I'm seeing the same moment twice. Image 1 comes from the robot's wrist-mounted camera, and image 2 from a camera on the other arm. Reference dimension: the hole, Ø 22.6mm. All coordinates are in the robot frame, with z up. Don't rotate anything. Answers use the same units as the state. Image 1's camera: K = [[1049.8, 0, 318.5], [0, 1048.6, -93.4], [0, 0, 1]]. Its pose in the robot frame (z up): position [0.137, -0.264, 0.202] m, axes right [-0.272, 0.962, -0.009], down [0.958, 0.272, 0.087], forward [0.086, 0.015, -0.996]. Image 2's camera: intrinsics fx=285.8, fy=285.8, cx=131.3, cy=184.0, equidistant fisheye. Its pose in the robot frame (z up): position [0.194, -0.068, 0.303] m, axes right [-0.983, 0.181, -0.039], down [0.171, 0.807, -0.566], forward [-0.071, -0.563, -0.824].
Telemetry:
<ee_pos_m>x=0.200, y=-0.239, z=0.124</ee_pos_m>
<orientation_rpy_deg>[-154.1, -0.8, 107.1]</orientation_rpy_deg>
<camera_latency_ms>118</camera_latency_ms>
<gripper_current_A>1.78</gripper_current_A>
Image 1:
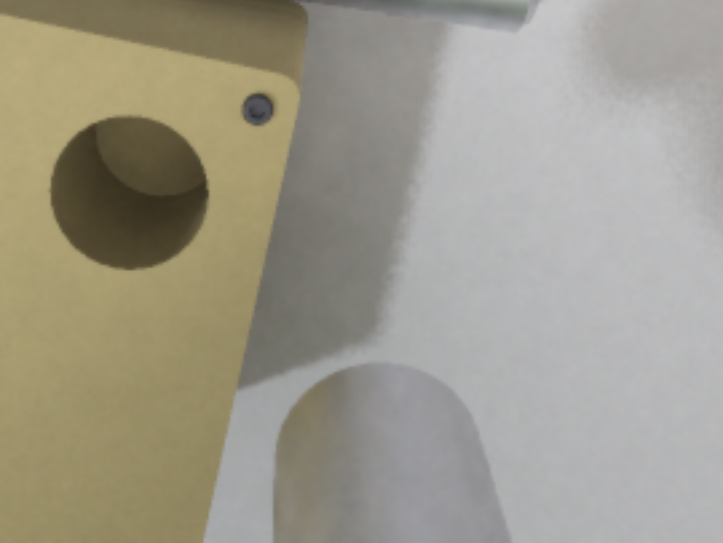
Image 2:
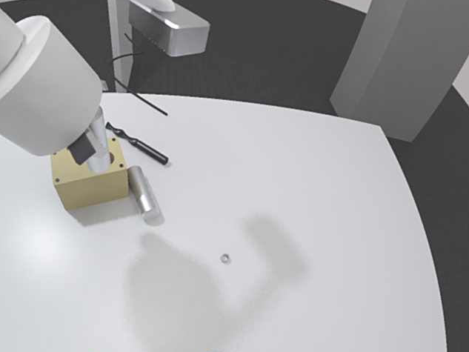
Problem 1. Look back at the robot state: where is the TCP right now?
x=0.200, y=-0.239, z=0.124
